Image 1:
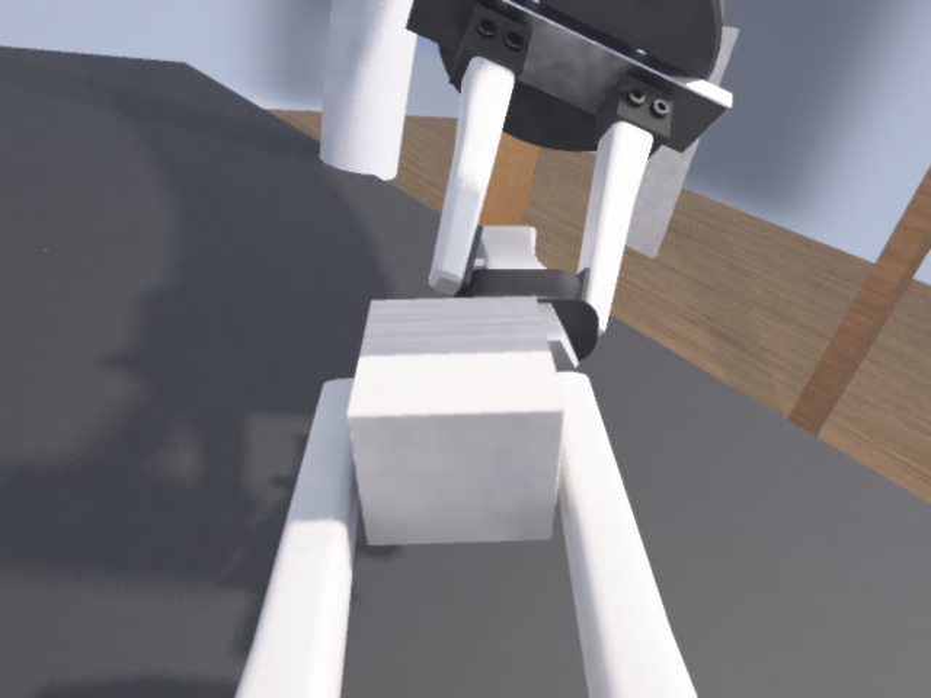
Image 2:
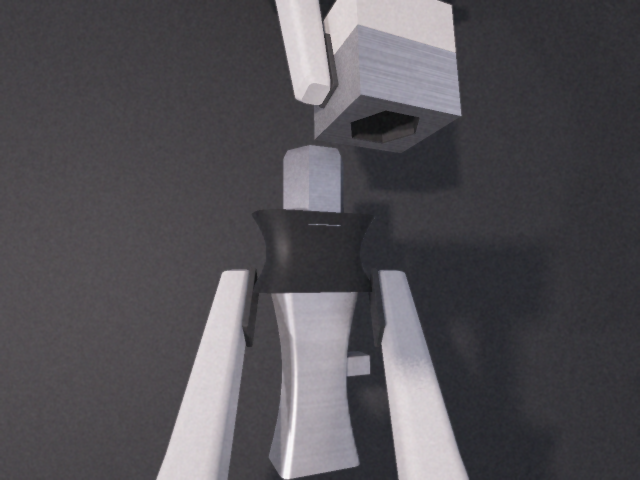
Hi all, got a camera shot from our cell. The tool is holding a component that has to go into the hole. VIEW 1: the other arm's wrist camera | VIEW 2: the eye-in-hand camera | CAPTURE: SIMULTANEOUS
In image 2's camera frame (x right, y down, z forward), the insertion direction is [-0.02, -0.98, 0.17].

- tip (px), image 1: (539, 367)
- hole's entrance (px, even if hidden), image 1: (455, 359)
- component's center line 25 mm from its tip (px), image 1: (523, 314)
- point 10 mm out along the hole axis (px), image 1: (454, 330)
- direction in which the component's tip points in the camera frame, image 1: [0.04, 0.46, -0.88]
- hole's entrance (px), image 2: (384, 128)
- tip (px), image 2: (314, 153)
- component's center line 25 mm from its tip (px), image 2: (314, 254)
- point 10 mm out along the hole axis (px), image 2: (386, 166)
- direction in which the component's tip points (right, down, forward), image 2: [0.00, -1.00, 0.08]
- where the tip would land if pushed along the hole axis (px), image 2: (313, 129)
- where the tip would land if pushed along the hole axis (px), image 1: (544, 387)
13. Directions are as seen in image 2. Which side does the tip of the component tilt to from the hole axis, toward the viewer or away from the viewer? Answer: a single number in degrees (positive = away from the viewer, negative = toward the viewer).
-5
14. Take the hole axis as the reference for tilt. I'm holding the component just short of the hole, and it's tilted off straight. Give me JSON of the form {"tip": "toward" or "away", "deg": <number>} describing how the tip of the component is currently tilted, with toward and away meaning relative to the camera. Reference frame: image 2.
{"tip": "toward", "deg": 5}
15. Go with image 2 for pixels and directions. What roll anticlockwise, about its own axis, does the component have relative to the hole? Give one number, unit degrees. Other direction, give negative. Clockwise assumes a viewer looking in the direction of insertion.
+2
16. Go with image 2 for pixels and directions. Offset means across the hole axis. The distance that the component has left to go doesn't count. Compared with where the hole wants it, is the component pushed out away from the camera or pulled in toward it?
Pulled in
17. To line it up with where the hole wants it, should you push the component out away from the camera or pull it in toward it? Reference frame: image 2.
Push out
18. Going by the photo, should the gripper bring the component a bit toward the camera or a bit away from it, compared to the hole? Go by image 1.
A bit toward the camera, 8.8 mm.
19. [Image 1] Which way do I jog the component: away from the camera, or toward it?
toward
